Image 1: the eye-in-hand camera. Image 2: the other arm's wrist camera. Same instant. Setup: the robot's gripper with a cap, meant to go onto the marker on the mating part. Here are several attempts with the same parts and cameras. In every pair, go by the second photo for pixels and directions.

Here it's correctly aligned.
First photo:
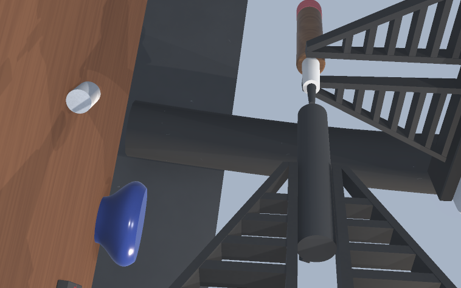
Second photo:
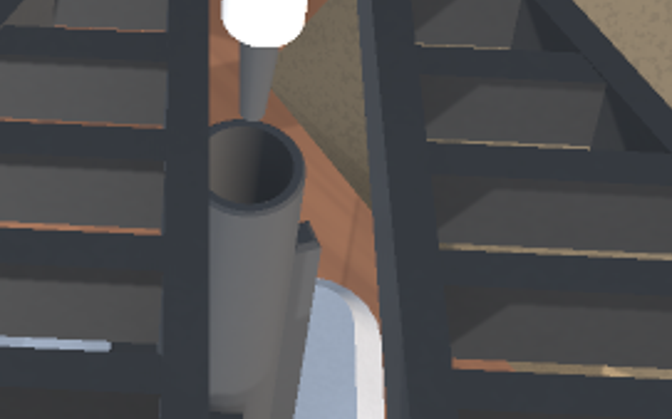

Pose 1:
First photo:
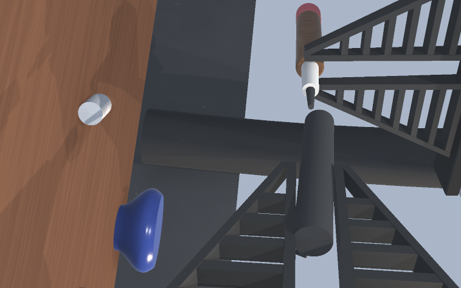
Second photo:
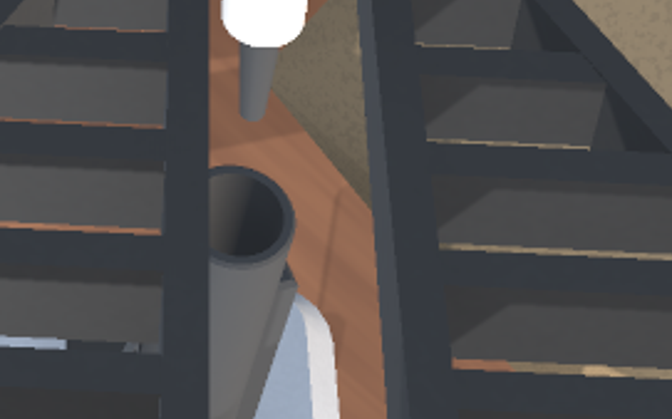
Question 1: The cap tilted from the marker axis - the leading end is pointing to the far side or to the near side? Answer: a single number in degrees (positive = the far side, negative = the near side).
-3
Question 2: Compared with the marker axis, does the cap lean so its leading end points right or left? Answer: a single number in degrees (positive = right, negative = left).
+5
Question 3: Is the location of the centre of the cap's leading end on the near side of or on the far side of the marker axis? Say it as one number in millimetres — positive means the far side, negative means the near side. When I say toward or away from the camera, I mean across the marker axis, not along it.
-3
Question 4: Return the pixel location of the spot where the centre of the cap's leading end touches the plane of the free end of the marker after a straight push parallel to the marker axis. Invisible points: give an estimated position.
x=245, y=137

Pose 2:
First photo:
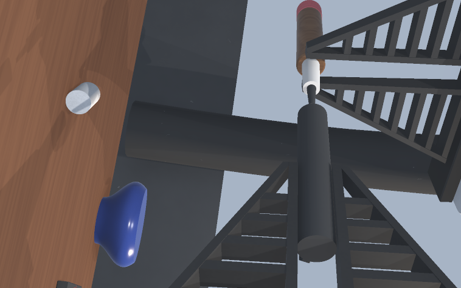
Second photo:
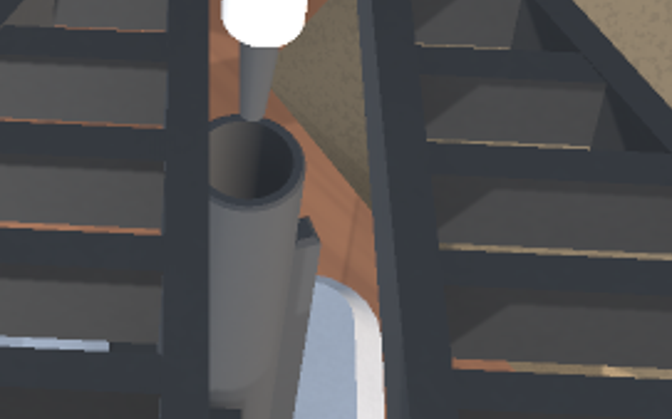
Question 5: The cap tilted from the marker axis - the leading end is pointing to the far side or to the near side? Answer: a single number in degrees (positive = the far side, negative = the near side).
0
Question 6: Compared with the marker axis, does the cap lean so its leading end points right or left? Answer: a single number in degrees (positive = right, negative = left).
0
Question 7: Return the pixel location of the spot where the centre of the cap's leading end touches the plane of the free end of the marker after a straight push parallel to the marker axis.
x=251, y=111

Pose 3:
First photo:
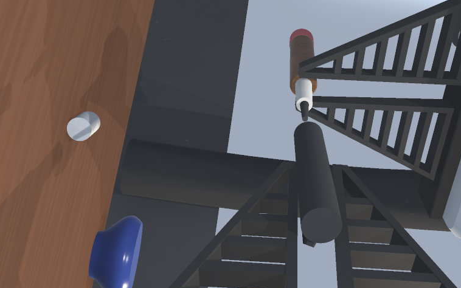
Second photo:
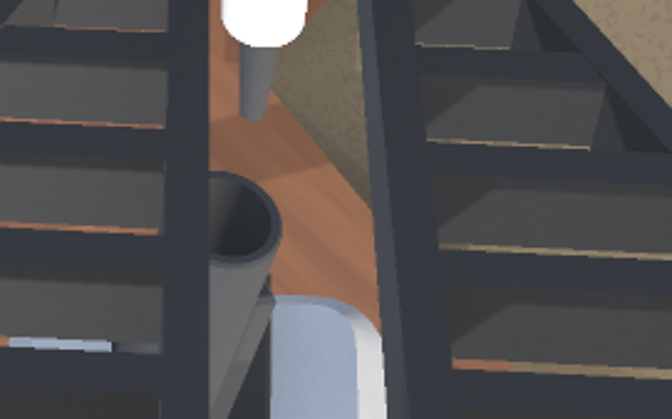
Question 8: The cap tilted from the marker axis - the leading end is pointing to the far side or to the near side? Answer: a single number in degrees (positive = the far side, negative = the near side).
+2
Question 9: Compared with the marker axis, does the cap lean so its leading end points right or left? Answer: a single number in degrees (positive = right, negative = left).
+9
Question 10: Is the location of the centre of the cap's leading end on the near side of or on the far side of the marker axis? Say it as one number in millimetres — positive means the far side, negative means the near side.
-1
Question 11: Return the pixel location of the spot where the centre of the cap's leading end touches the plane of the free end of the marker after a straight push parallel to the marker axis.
x=236, y=117
